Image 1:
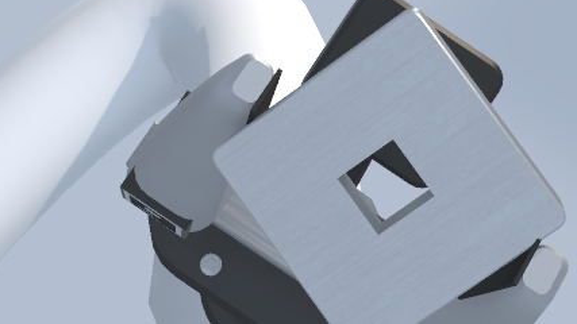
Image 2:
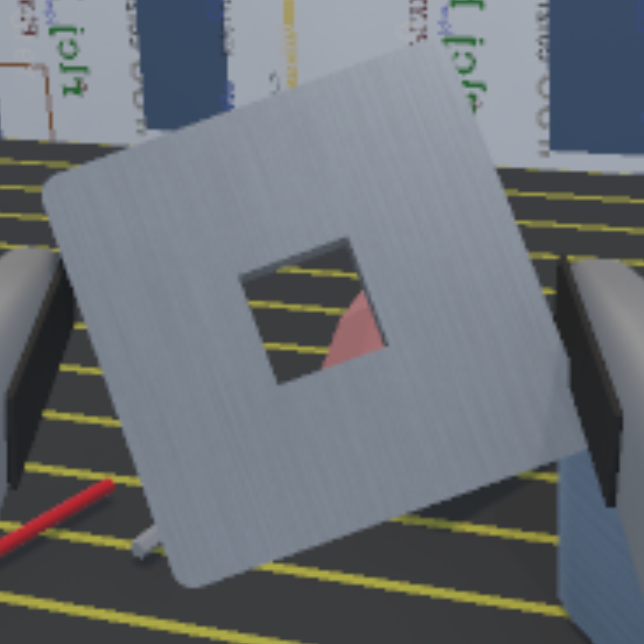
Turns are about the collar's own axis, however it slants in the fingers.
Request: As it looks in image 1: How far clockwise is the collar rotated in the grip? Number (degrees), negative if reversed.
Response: 21
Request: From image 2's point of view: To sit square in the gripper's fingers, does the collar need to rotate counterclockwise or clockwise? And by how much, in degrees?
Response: 21° clockwise
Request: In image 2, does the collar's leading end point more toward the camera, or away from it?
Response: away
